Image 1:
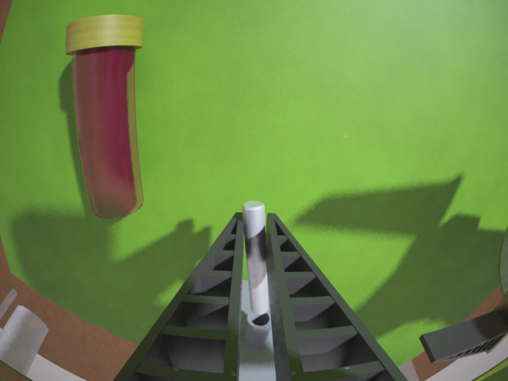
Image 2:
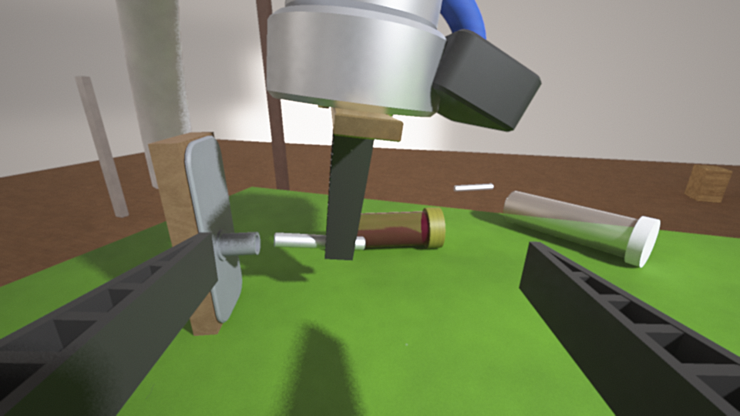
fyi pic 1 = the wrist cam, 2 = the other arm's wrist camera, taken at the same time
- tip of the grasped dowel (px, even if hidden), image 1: (259, 309)
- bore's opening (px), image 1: (260, 318)
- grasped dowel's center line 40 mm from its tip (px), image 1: (254, 222)
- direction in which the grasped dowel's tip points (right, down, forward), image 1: [0.06, 0.95, 0.32]
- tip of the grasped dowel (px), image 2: (274, 239)
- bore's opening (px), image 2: (257, 243)
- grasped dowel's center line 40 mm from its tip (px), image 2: (351, 243)
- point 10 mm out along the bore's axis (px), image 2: (277, 242)
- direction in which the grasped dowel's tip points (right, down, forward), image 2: [-0.97, -0.07, -0.25]
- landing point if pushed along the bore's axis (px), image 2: (257, 240)
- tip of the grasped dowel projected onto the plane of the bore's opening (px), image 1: (258, 319)
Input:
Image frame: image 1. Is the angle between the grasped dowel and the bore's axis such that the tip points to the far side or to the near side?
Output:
near side
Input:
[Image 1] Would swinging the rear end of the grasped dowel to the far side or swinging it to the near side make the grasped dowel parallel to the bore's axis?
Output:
near side
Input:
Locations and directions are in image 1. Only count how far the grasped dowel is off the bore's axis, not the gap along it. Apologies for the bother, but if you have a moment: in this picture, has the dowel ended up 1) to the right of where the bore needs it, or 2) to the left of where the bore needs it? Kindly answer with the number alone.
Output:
2
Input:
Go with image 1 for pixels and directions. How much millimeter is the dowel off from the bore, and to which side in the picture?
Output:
1 mm to the left
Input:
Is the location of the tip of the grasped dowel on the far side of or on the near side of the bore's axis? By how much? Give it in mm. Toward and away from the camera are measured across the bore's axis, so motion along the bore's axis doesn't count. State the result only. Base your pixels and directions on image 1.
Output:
near side, 1 mm
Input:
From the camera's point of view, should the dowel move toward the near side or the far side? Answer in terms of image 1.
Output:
Toward the far side.
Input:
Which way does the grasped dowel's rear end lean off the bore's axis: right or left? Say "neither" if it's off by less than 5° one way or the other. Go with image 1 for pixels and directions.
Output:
left
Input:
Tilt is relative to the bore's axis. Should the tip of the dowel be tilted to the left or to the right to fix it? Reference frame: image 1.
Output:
The tip should be tilted to the left.
